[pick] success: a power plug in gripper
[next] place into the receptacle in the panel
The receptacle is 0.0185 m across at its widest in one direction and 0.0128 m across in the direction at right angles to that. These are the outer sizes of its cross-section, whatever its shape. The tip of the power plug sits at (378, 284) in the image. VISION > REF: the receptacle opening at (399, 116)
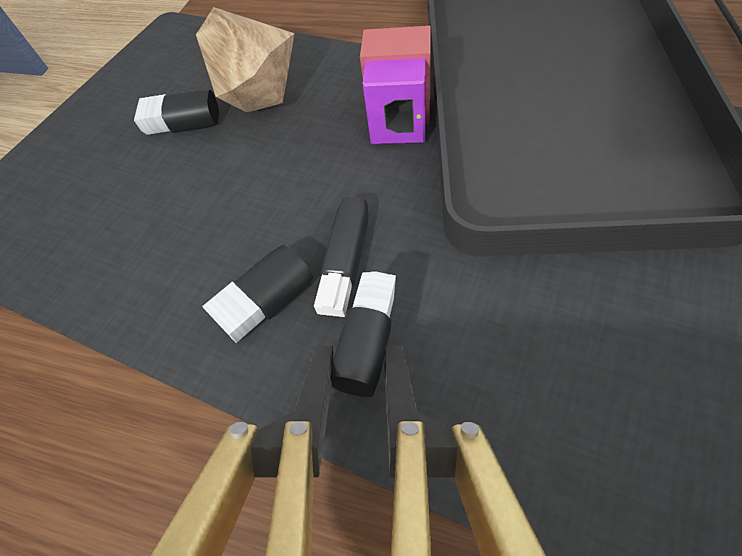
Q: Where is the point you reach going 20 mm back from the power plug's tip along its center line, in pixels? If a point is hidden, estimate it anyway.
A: (366, 332)
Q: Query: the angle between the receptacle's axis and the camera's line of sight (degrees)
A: 40°
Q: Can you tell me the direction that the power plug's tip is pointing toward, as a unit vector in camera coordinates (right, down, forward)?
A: [0.23, -0.85, 0.48]
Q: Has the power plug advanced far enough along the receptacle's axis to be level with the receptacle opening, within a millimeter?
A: No
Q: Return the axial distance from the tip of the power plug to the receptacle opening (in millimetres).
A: 90.5 mm
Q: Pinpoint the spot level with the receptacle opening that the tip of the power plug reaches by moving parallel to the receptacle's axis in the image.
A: (390, 119)
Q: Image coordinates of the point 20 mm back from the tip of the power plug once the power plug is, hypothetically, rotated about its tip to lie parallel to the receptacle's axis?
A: (375, 333)
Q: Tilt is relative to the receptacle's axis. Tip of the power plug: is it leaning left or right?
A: Right.
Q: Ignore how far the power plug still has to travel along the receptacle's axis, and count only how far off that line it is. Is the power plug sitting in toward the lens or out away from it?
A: out
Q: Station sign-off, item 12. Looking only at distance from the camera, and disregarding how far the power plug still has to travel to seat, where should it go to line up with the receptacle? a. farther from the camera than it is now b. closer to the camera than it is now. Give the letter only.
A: b
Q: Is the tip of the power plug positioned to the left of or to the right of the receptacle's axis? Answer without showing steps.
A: Left
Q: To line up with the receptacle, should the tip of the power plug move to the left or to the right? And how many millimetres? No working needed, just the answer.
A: Right, 3.9 mm
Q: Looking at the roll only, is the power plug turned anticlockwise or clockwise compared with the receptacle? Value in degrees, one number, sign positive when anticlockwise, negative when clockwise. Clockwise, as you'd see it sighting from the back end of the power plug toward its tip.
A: -6
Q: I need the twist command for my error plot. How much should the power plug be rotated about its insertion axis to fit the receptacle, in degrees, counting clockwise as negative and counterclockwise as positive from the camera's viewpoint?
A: 6°
